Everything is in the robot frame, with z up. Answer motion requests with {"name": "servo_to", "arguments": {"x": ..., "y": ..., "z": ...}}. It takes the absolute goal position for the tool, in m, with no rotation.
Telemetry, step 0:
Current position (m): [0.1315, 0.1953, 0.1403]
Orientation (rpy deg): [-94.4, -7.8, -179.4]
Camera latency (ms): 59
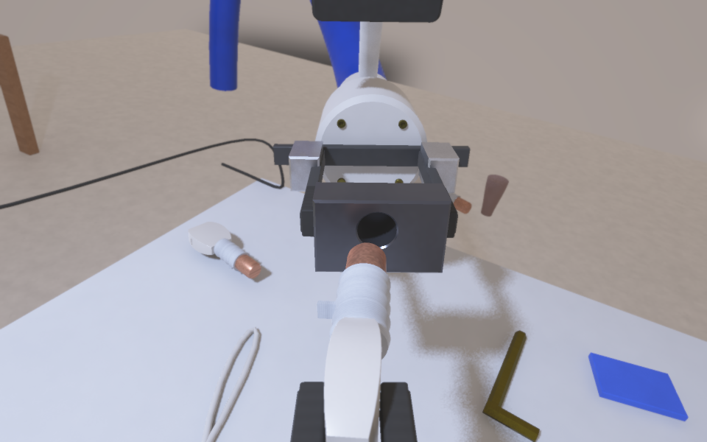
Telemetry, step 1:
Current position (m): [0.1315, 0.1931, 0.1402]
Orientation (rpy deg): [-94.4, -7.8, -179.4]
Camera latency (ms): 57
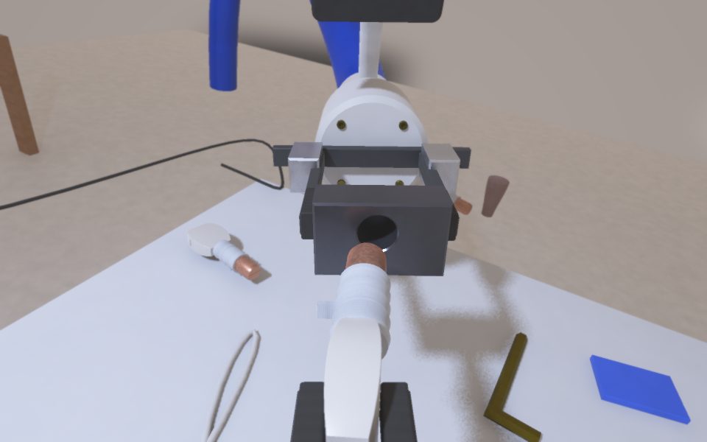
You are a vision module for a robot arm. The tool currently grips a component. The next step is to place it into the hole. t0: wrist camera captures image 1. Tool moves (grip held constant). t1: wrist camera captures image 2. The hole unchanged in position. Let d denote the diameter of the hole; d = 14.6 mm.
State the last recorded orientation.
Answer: [-94.4, -7.8, -179.4]
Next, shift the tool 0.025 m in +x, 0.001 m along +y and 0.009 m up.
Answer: {"name": "servo_to", "arguments": {"x": 0.1565, "y": 0.1941, "z": 0.1492}}
